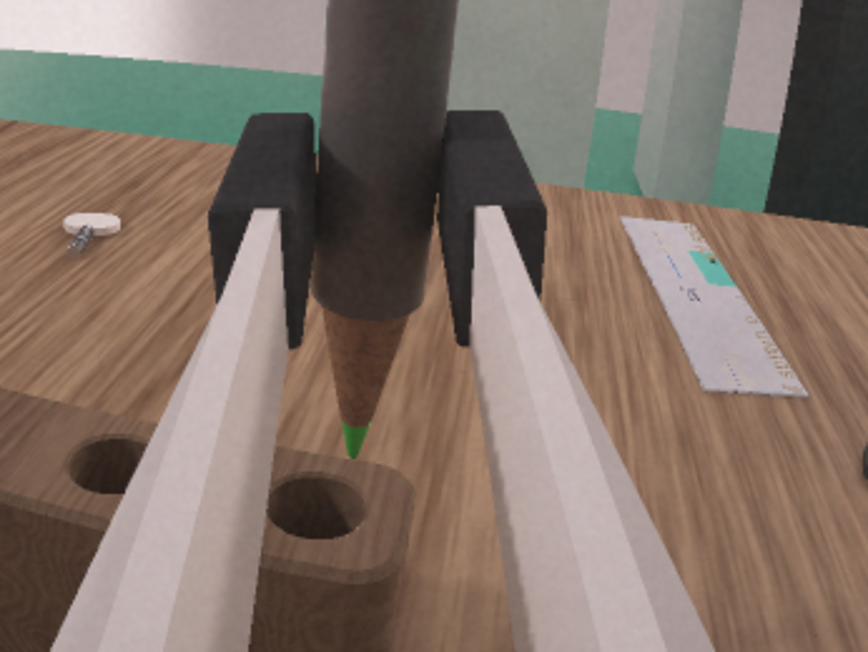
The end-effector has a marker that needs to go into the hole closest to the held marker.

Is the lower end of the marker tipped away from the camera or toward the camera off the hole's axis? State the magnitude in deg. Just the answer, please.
5° away

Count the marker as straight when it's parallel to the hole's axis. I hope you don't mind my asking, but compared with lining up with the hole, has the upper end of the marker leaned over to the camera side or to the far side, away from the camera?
Camera side

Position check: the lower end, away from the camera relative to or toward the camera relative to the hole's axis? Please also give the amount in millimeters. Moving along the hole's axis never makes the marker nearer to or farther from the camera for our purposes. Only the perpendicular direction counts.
0.0 mm
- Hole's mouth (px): (316, 503)
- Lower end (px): (352, 455)
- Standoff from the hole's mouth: 10.5 mm
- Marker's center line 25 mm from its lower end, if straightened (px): (364, 315)
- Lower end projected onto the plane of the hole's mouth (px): (348, 506)
